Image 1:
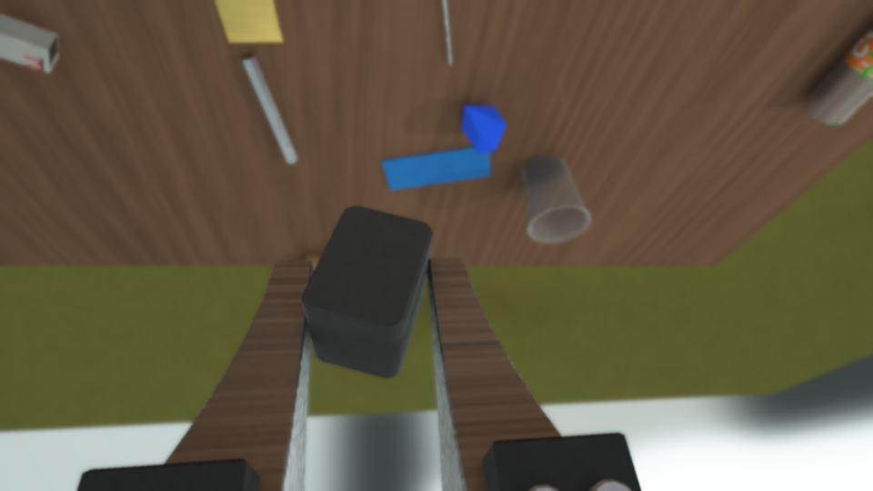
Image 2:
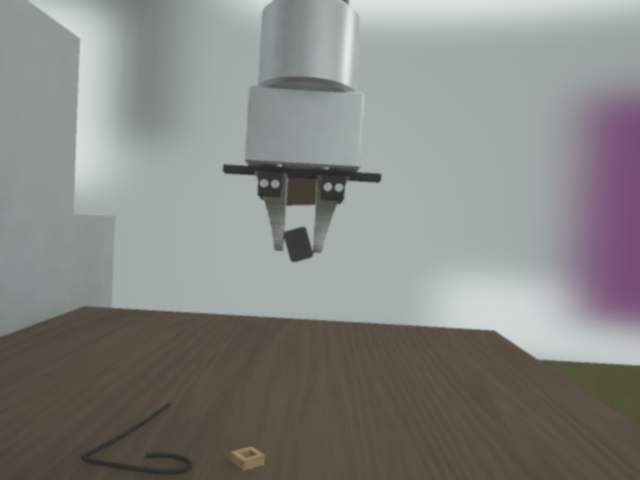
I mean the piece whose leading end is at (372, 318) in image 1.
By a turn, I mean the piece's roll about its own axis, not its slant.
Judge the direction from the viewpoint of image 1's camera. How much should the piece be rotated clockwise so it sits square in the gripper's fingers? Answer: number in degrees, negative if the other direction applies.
-19
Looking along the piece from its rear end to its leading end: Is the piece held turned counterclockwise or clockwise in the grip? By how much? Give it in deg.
Clockwise, 19°
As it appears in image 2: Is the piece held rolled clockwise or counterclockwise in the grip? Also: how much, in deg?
Counterclockwise, 19°
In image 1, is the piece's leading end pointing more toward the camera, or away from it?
Away
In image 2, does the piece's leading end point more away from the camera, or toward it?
Toward
